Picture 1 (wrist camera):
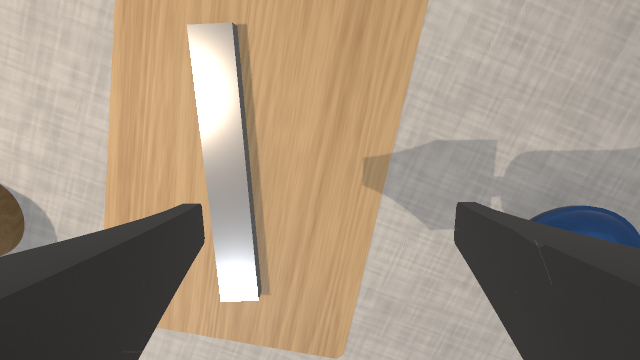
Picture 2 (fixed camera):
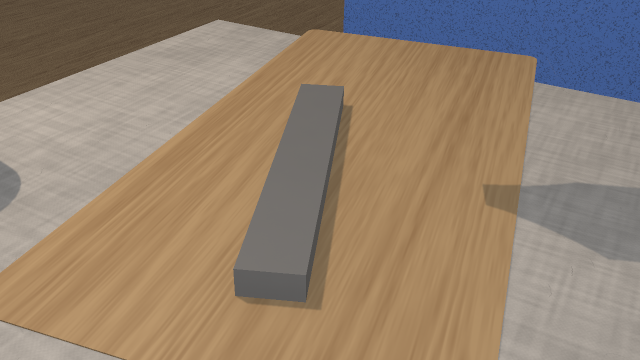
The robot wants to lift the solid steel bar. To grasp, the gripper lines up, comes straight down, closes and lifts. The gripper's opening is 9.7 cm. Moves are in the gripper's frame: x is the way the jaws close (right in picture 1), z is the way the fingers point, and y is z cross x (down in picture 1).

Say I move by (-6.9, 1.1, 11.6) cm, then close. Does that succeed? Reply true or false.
false

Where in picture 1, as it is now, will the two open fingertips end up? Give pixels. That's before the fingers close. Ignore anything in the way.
(160, 178) and (298, 177)
